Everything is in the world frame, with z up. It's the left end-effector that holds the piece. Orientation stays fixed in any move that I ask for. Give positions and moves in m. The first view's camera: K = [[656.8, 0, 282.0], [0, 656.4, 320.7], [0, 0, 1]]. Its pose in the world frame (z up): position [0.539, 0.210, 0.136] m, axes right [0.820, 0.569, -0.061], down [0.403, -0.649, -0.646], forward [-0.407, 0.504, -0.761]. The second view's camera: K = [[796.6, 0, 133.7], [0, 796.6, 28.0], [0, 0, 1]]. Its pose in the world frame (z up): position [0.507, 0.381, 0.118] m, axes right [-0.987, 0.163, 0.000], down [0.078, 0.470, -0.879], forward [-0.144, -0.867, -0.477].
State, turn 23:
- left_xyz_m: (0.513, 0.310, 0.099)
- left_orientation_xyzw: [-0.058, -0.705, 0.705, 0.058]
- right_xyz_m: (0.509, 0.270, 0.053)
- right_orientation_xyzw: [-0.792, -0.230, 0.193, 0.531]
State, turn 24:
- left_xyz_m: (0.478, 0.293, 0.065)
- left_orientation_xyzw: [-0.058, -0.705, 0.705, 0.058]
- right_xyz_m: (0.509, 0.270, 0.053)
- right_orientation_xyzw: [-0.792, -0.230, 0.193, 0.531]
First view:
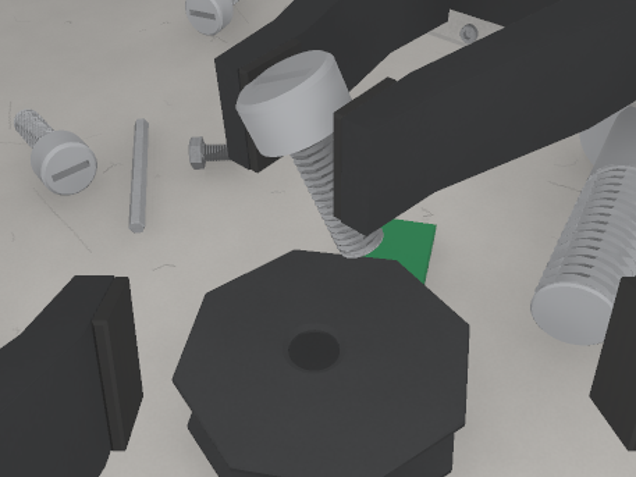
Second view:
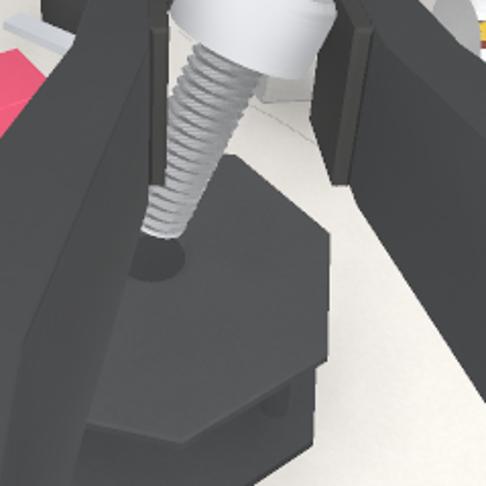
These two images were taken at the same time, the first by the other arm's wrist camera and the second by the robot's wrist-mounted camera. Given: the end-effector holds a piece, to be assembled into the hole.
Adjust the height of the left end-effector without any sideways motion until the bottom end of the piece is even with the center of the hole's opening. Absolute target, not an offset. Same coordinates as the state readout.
(0.478, 0.293, 0.044)
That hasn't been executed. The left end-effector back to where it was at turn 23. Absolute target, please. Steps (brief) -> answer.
Now at (0.478, 0.293, 0.065)
Move by (0.035, 0.017, 0.034)
x: 0.478 + 0.035 = 0.513
y: 0.293 + 0.017 = 0.310
z: 0.065 + 0.034 = 0.099
Answer: (0.513, 0.310, 0.099)
